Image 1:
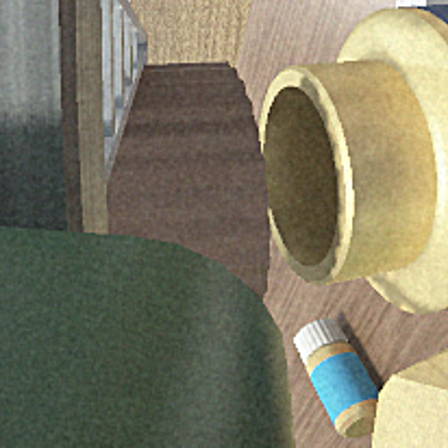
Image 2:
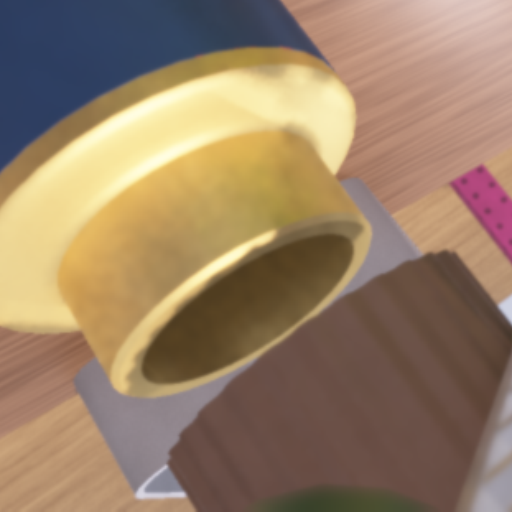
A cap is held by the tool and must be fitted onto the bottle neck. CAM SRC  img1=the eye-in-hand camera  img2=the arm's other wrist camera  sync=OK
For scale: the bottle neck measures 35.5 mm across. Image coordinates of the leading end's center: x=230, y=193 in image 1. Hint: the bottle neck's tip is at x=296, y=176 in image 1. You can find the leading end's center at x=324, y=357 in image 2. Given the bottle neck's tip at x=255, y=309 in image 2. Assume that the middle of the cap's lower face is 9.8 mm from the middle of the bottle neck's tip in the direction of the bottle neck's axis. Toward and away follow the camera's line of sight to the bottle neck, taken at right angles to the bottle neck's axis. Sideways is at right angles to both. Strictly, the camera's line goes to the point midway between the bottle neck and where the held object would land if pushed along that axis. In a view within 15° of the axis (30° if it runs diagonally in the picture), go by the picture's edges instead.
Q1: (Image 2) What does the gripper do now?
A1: Swing the cap's rear end 4° toward the camera, pivoting on its leading end. Move the cap 3.8 mm left and 2.2 mm toward the camera. Then push it straight on.
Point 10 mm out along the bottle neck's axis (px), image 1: x=236, y=183
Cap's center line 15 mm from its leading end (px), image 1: x=135, y=199
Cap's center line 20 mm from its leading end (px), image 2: x=418, y=489
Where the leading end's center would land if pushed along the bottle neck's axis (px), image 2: x=284, y=297
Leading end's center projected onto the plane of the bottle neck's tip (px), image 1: x=288, y=186

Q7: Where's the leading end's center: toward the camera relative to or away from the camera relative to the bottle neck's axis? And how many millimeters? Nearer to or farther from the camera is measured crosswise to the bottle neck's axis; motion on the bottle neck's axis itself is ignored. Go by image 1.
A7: Away, 4.1 mm

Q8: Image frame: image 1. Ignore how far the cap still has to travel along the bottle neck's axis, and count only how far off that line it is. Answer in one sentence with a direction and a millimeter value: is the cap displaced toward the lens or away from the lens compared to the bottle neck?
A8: It is displaced 4.1 mm away from the lens.

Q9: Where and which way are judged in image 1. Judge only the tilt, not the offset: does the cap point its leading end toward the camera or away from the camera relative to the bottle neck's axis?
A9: Toward

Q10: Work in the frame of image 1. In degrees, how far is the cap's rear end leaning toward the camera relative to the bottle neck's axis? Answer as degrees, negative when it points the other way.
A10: -4
